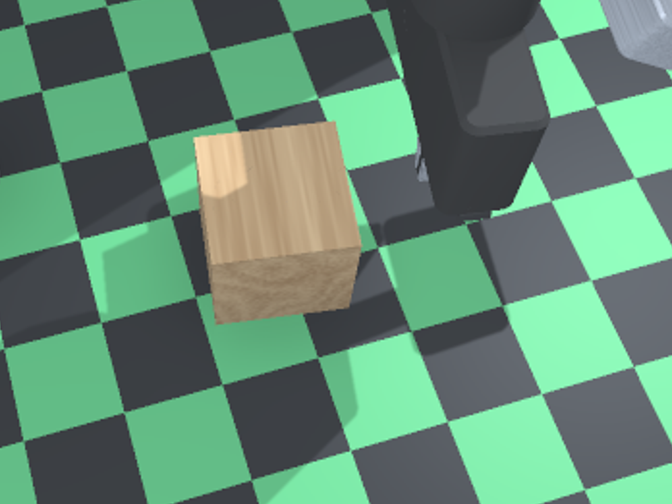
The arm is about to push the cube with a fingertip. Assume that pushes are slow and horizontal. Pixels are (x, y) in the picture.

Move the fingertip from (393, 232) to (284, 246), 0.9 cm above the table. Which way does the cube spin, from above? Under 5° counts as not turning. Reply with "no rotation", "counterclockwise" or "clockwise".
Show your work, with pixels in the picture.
In the picture, it goes mostly left.
The center of mass is at (273, 225). Projected to the push's height, it's at (272, 248).
The push's line passes through the center of mass.
Pushing left, through the center of mass, slides it with almost no turn.
Answer: no rotation
